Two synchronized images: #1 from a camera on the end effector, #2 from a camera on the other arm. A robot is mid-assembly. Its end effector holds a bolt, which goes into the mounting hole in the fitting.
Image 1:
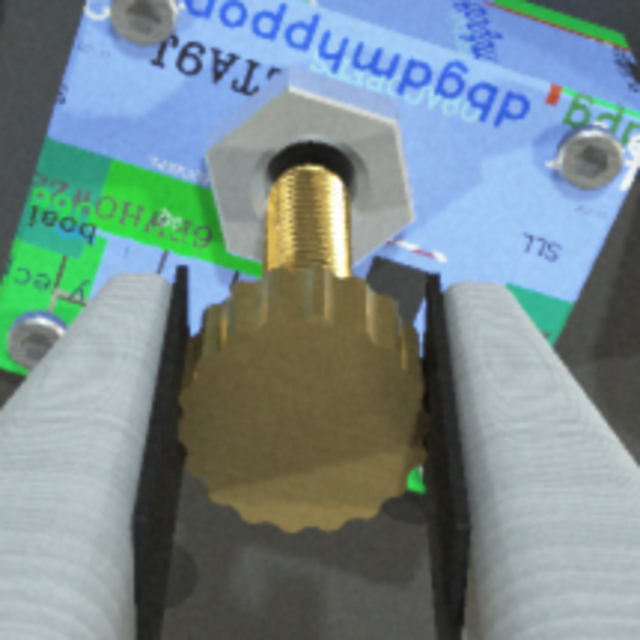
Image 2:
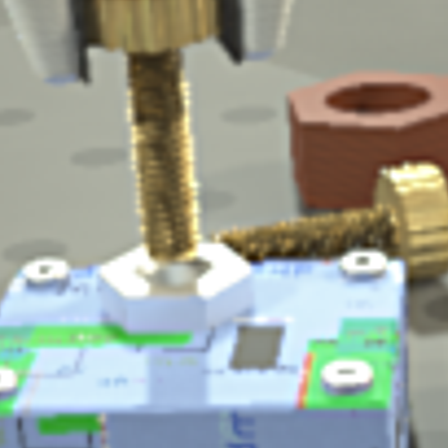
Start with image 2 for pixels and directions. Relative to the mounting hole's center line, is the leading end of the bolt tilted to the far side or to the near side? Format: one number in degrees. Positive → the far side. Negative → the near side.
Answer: 0
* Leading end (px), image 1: [308, 201]
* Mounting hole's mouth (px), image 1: [310, 189]
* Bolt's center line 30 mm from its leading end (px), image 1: [304, 365]
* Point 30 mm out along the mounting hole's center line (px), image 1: [306, 348]
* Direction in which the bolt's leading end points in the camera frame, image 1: [0.02, -0.43, 0.90]
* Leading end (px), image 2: [171, 253]
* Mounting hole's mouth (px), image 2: [174, 268]
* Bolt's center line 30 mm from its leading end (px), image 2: [152, 39]
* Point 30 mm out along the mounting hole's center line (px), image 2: [154, 57]
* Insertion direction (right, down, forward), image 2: [0.06, 0.87, 0.48]
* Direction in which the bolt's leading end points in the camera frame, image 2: [0.06, 0.87, 0.48]
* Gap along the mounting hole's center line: 2 mm
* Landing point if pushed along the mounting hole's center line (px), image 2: [173, 269]
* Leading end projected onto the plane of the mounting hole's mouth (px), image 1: [309, 190]
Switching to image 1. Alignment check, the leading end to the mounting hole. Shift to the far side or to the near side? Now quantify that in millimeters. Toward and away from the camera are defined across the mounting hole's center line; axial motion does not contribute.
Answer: 0 mm
